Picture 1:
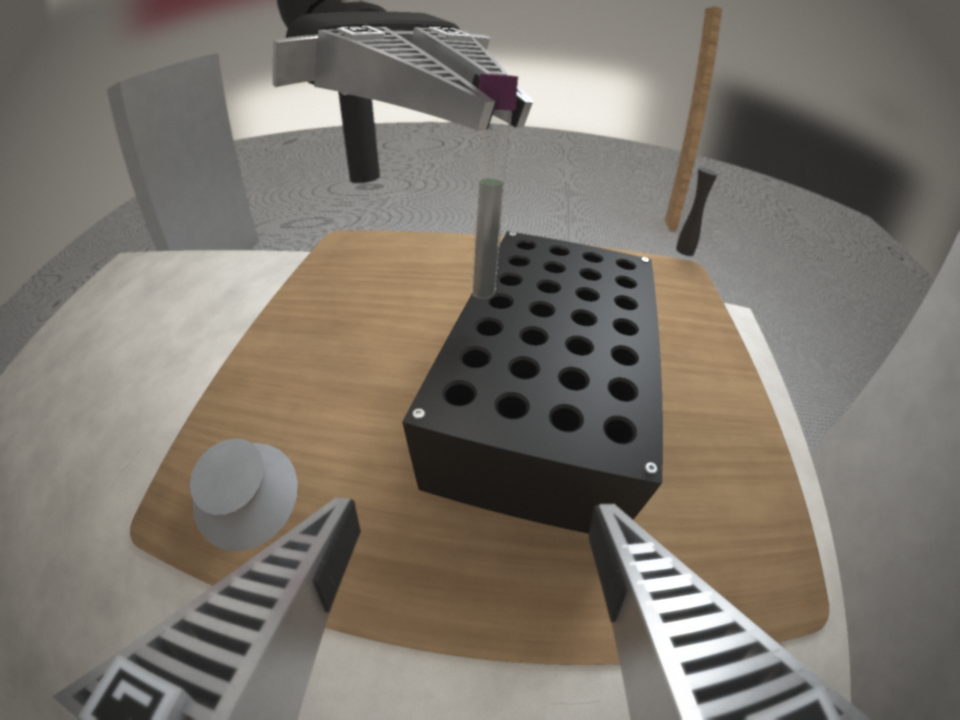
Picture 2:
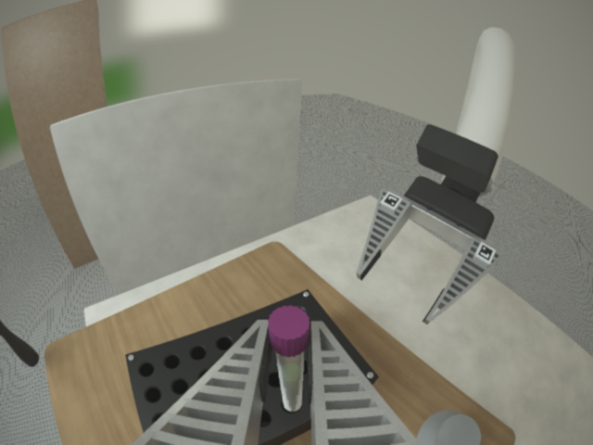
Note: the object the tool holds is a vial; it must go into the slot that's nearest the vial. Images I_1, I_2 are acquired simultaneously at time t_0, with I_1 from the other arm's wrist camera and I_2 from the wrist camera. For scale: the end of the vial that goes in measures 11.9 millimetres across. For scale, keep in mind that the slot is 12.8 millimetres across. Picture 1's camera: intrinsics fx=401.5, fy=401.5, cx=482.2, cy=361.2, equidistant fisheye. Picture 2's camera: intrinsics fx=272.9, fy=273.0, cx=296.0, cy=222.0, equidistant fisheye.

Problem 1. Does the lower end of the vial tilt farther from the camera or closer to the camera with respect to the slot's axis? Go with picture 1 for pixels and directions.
Closer
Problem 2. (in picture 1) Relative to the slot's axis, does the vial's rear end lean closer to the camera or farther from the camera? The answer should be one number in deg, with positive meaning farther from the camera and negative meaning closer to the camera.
2
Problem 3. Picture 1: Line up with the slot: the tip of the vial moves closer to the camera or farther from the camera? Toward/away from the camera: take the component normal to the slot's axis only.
Closer
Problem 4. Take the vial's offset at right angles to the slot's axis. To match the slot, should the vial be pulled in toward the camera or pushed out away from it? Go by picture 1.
Pulled in
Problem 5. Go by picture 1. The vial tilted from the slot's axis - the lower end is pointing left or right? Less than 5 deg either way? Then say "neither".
neither
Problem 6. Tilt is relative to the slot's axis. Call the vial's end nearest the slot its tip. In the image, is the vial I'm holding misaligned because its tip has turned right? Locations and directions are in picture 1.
No
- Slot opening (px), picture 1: (489, 326)
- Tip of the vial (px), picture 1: (482, 293)
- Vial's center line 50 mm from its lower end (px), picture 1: (489, 198)
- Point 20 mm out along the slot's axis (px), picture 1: (490, 295)
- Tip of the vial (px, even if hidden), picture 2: (292, 403)
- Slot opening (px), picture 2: (291, 403)
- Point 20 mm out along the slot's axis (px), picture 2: (292, 396)
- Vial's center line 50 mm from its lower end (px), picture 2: (291, 377)
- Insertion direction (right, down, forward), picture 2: [-0.05, 0.81, 0.59]
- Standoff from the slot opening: 18.6 mm
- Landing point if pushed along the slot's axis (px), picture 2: (291, 409)
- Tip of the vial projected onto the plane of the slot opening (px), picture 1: (482, 322)
